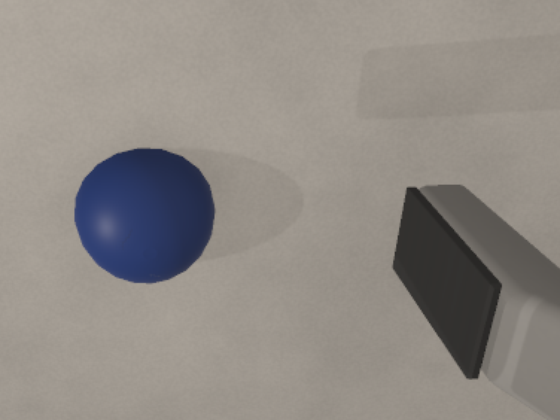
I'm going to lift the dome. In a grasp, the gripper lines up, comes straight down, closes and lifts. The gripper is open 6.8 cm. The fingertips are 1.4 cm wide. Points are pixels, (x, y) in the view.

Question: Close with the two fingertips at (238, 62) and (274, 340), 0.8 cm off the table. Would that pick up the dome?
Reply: No.
